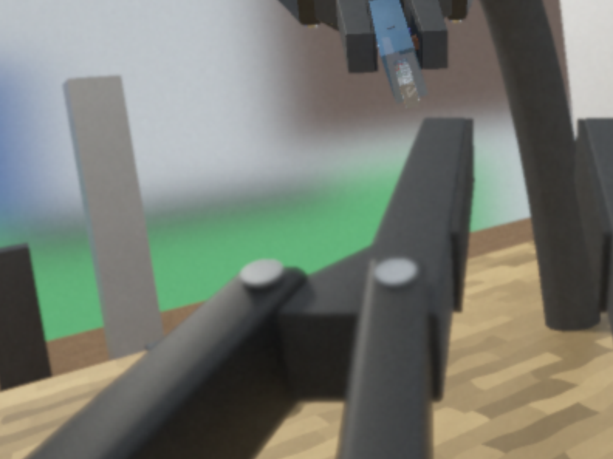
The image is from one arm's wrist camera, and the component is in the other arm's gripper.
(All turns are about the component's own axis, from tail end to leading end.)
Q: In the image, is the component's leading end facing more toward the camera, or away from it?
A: Toward
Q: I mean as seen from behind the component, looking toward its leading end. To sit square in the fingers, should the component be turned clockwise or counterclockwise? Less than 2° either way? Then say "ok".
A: Counterclockwise
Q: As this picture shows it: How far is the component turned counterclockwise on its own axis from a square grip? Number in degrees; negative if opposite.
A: 15
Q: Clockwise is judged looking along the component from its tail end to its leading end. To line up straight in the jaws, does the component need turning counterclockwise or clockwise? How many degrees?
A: Counterclockwise, 15°
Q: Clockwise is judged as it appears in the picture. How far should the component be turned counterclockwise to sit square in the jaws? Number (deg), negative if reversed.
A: -15
